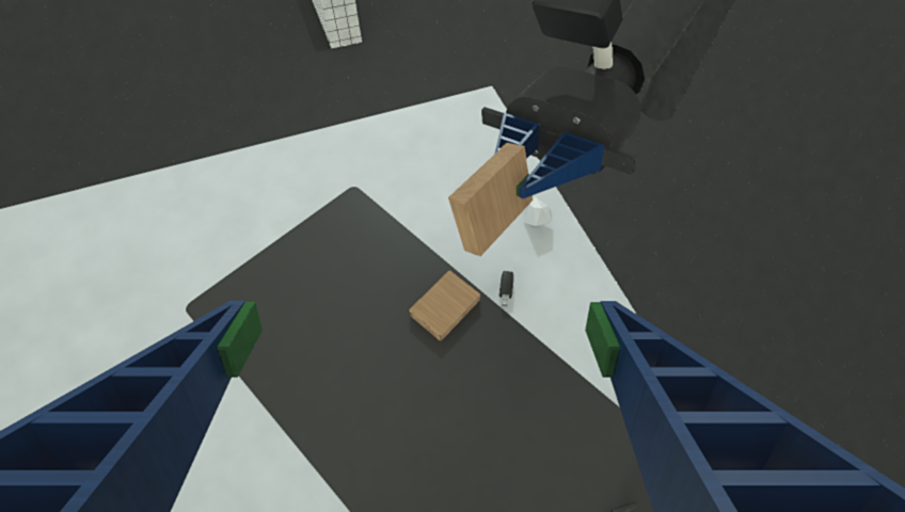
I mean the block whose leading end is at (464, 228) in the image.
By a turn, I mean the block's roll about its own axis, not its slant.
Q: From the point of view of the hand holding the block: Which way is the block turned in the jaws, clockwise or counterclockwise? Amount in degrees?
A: Clockwise, 10°

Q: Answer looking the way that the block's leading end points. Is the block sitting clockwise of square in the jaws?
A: Yes

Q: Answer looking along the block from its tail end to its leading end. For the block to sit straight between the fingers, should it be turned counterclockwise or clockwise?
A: Counterclockwise
